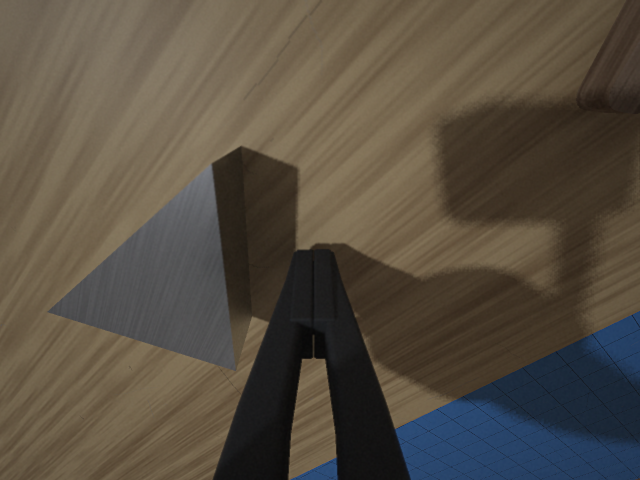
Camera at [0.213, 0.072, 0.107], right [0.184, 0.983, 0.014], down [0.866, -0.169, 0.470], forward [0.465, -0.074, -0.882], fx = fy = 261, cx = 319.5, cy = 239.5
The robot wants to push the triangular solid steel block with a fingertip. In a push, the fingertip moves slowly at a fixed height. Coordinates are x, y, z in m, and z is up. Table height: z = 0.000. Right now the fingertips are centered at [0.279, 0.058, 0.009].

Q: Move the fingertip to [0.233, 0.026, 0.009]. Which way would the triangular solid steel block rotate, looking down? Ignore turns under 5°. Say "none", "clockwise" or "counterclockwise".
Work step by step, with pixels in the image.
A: The push goes from [314, 268] to [208, 183].
In the image, it goes mostly left.
The center of mass is at [185, 271]. Projected to the push's height, it's at [192, 262].
The push's line passes above the center of mass.
Pushing left, above the center of mass, turns it counterclockwise.
Answer: counterclockwise

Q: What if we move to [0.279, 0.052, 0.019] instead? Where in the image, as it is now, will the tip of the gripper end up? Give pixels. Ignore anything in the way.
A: [300, 284]
